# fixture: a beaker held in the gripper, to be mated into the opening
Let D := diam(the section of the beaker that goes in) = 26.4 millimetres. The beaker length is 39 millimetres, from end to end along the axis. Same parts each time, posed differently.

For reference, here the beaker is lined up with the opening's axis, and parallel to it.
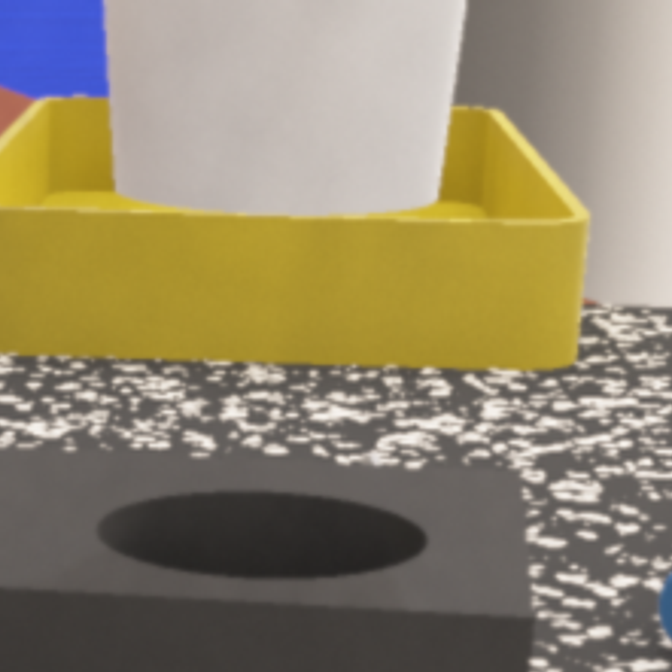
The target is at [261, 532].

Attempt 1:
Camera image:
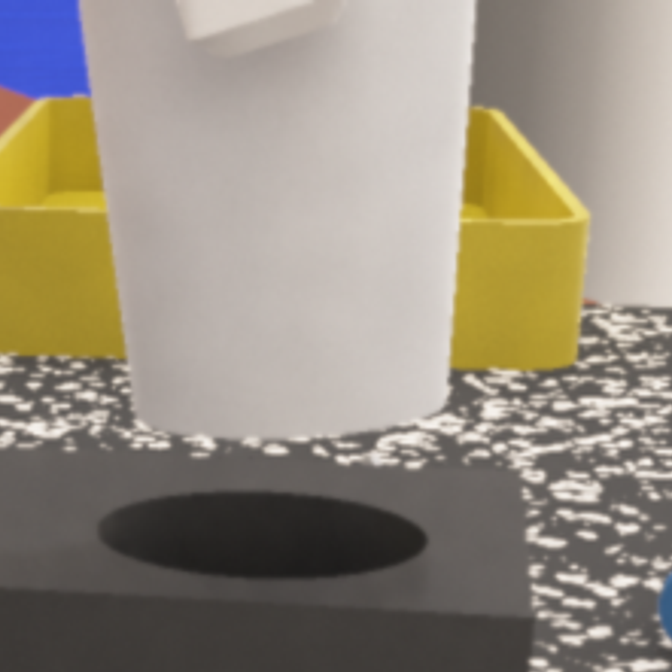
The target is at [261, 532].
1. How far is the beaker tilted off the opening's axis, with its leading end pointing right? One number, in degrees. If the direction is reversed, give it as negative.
4
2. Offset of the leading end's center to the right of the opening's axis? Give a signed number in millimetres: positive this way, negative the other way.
2.0
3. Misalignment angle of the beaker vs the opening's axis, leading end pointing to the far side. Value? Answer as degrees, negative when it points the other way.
-1
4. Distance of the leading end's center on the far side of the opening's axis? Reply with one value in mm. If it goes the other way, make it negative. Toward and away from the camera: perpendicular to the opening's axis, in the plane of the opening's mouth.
-0.1
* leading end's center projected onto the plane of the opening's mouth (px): [283, 533]
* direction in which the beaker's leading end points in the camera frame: [0.06, 0.92, 0.38]

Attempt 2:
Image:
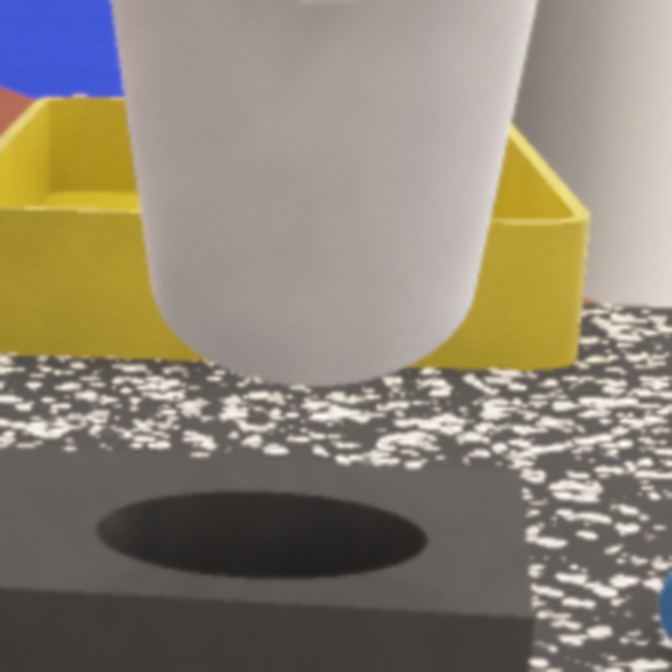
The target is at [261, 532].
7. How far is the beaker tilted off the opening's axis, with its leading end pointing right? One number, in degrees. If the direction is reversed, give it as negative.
1
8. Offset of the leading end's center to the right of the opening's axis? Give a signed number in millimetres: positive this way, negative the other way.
3.3
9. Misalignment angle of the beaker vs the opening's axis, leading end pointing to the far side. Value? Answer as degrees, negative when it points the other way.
32
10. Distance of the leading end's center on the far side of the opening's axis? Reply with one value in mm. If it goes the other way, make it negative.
-4.8
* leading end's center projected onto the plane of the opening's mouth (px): [299, 548]
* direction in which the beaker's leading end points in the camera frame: [0.03, 0.57, 0.82]

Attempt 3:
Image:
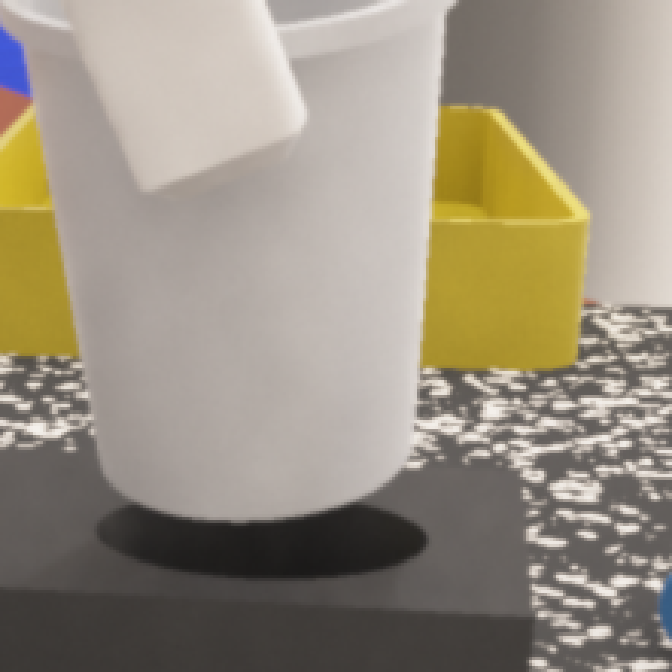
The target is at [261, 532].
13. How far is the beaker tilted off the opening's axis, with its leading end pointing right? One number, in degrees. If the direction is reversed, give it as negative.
5
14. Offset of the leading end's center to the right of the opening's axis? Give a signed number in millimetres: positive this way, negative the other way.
-0.8
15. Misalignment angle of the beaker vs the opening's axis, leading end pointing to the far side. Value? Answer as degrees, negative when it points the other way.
13
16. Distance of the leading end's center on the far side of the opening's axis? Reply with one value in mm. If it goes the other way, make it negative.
-2.9
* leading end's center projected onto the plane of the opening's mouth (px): [251, 540]
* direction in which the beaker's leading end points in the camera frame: [0.08, 0.81, 0.58]

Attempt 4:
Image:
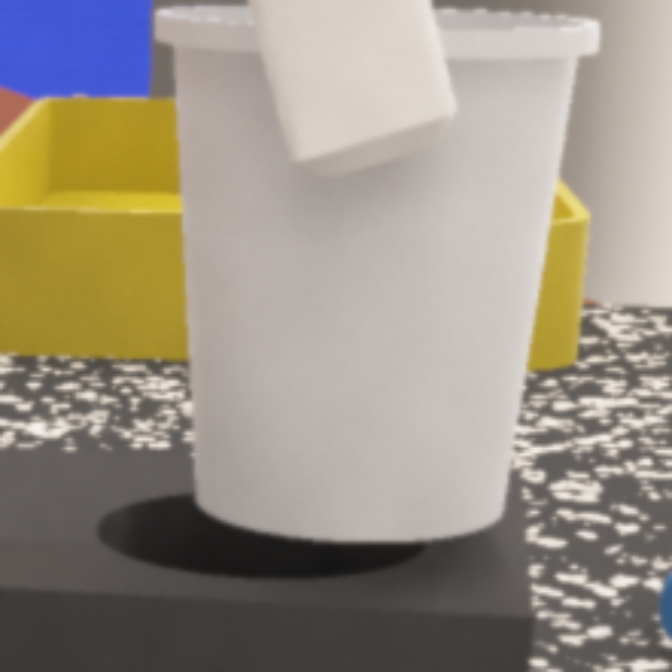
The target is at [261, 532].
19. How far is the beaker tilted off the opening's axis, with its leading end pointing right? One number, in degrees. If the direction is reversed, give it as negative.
0
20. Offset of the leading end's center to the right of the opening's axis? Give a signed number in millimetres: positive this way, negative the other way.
7.4
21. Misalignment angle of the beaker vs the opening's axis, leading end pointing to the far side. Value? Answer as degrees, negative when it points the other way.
-1
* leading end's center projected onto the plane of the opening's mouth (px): [346, 535]
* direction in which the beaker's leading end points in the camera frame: [-0.02, 0.92, 0.39]

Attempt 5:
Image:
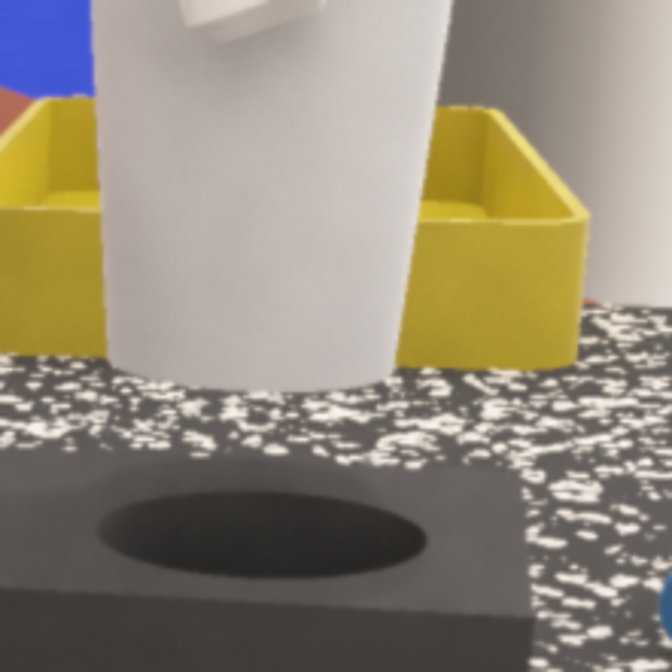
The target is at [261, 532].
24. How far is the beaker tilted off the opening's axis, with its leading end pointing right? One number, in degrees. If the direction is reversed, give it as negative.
-1
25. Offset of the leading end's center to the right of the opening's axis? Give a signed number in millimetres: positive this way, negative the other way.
-1.6
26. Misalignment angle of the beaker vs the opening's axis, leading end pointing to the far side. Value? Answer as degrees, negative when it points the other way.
0
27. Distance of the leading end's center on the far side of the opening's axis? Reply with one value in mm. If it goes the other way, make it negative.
19.2
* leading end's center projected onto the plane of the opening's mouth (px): [245, 478]
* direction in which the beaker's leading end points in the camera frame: [-0.04, 0.92, 0.40]
